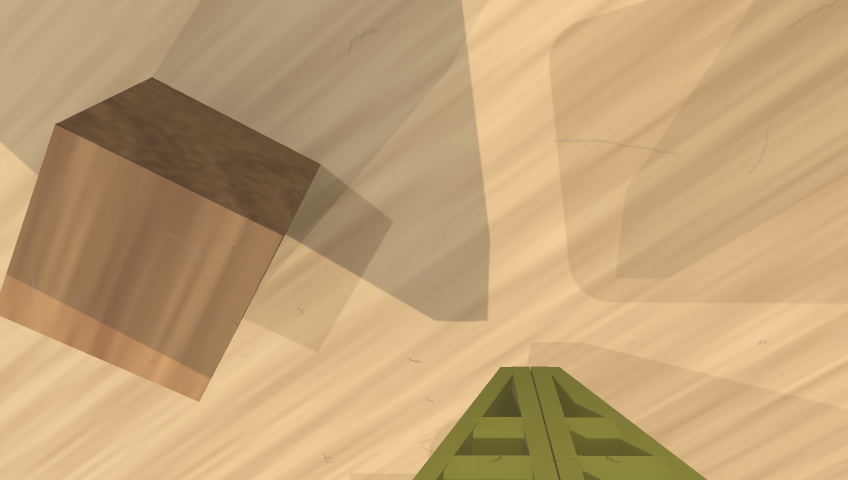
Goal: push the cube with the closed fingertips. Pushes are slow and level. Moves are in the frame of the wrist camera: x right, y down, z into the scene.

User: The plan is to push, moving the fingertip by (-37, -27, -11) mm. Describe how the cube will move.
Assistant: It slides, and turns counterclockwise by about 30° (seen from above).
